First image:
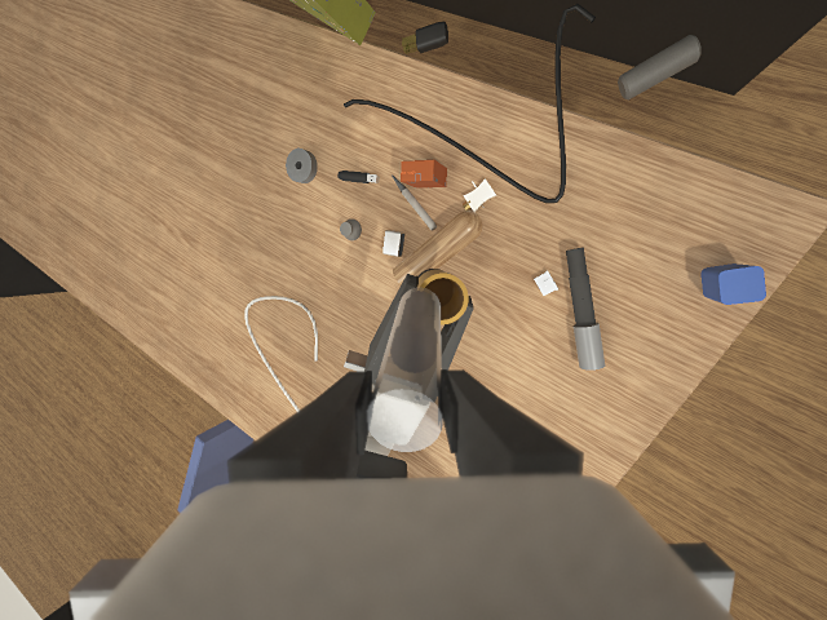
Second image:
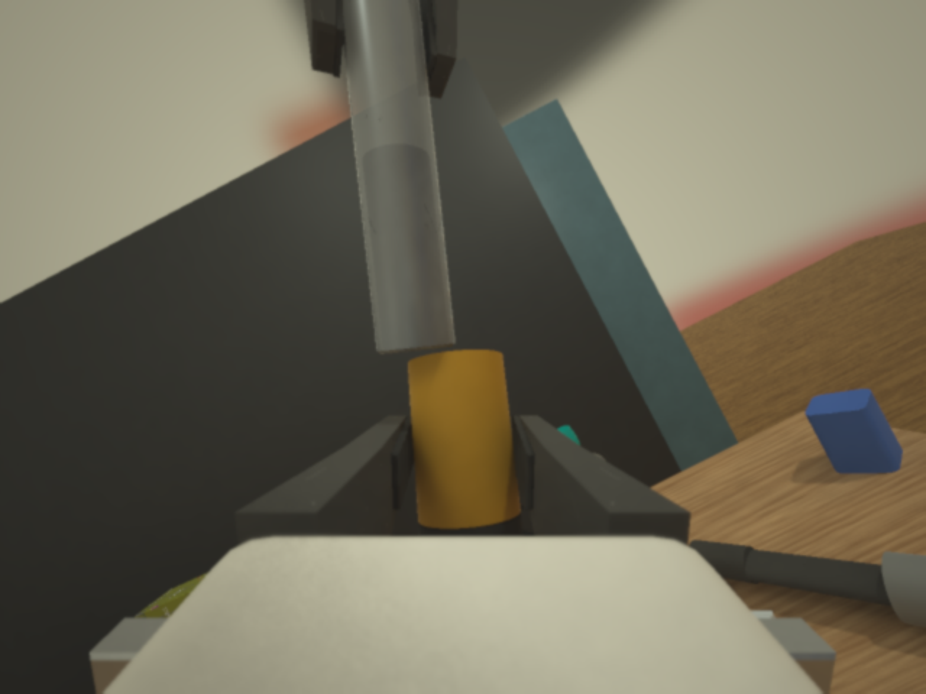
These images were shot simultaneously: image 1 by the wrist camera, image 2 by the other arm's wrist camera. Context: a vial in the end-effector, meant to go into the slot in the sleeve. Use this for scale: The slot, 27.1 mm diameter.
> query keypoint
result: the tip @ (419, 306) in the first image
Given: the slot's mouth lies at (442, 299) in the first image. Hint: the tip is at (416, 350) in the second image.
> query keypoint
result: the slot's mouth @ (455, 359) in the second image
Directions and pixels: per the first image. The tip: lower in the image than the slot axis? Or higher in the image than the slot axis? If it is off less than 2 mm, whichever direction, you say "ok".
lower
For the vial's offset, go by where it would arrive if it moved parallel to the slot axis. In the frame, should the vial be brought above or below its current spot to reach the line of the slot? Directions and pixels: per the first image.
Above
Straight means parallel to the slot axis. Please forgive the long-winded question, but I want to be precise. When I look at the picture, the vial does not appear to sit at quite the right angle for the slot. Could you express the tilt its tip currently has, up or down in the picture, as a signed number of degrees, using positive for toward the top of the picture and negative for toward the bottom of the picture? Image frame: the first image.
+12°
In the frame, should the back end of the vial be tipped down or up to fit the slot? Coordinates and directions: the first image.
up
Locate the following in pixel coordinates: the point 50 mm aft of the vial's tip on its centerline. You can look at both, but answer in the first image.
(415, 341)
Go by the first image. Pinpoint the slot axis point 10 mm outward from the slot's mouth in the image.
(444, 301)
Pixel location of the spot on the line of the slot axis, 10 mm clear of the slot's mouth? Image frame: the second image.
(452, 332)
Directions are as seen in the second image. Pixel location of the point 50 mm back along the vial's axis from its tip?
(400, 197)
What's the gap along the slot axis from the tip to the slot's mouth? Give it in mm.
2.9 mm
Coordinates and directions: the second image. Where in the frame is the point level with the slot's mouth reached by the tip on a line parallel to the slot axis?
(417, 358)
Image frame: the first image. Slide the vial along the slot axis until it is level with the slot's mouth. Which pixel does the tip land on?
(419, 305)
